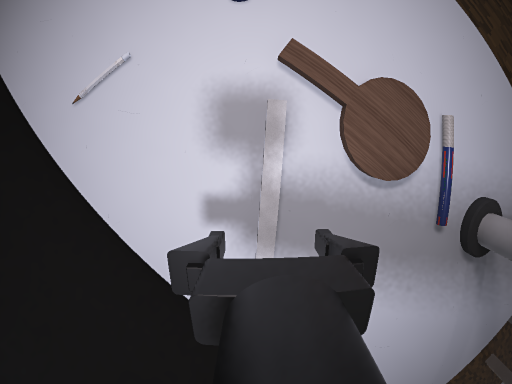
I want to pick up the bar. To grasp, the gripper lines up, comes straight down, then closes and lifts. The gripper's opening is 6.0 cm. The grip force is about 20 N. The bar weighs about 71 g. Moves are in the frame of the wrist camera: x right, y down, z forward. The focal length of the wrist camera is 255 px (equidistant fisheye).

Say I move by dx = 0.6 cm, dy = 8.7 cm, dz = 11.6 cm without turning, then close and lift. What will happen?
It's held firmly, and lifts cleanly.

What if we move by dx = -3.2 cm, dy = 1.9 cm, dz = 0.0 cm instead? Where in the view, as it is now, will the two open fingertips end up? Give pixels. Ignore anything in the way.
[180, 266] and [267, 267]

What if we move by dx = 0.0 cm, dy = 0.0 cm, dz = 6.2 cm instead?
[233, 227] and [299, 226]

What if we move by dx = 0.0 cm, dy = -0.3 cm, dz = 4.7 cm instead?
[232, 227] and [302, 226]

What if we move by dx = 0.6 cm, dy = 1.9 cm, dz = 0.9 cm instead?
[235, 263] and [318, 261]

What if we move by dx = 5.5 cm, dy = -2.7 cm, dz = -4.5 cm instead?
[326, 203] and [424, 200]

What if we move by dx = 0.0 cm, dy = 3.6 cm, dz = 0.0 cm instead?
[226, 291] and [312, 289]

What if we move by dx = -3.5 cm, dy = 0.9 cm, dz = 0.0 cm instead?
[176, 251] and [263, 252]

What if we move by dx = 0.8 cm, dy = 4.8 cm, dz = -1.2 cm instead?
[236, 314] and [326, 310]
